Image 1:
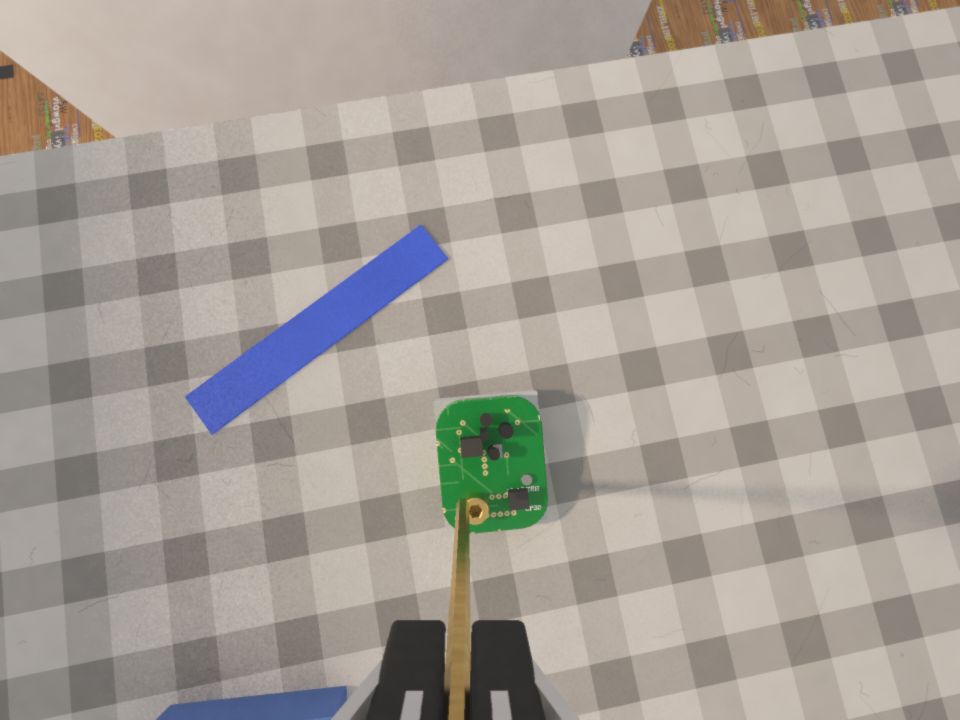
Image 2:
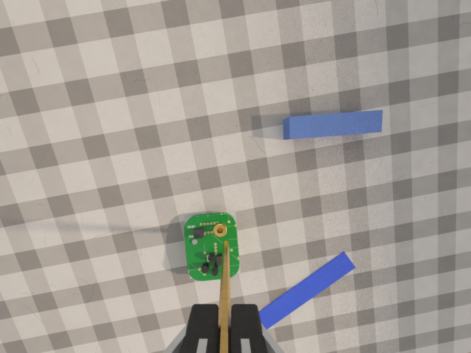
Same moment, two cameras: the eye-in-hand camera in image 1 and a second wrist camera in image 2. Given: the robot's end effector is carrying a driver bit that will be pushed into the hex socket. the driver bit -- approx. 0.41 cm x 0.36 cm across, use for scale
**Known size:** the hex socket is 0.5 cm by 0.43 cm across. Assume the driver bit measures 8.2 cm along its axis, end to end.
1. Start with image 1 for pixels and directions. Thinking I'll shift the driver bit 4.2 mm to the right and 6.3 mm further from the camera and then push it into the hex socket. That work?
Not yet. Twist the driver bit 6° anticlockwise, as seen from its rear end. Then make that move, and guide it straight in.
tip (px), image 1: [462, 503]
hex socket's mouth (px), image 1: [475, 511]
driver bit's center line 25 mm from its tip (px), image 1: [461, 541]
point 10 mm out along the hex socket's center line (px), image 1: [476, 524]
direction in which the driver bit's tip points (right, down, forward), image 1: [-0.03, -0.03, 1.00]
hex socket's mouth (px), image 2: [220, 230]
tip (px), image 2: [226, 243]
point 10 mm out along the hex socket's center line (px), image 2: [219, 235]
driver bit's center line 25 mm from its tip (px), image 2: [225, 260]
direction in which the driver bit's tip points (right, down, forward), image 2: [-0.04, -0.01, 1.00]
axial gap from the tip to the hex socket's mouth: 8.4 mm
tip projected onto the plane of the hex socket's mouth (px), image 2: [226, 239]
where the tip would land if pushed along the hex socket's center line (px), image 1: [463, 494]
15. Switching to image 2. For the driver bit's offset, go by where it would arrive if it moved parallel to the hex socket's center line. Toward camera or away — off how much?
5.9 mm away from the camera.
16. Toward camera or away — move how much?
5.9 mm toward the camera.
